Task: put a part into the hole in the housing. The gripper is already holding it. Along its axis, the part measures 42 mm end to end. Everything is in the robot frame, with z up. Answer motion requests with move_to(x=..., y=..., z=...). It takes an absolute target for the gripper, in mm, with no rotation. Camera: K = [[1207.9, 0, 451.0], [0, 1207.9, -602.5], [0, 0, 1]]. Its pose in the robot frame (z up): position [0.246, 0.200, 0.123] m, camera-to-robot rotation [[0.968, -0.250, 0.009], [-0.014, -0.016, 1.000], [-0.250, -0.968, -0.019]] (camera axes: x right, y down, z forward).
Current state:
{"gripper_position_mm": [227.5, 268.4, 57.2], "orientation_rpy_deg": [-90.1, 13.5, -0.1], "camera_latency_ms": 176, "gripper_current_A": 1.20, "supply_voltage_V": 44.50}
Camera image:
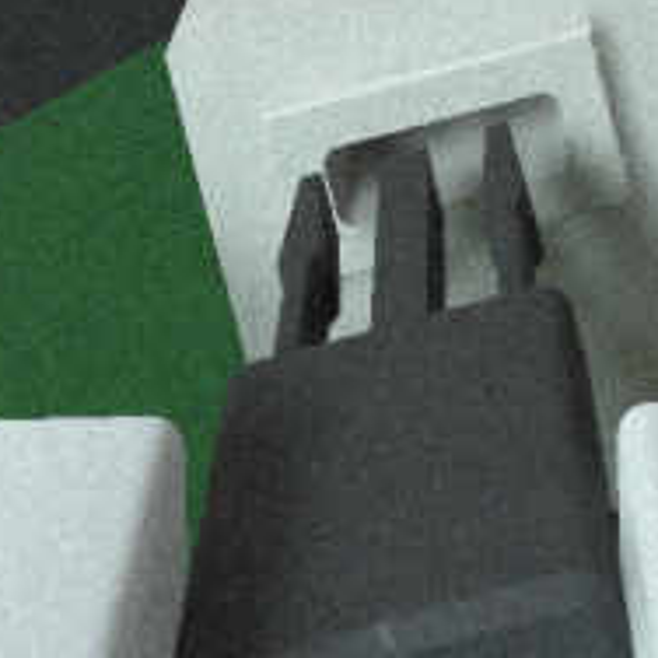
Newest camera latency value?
176 ms
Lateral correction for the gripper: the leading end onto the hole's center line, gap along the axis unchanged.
move_to(x=230.2, y=268.4, z=54.9)
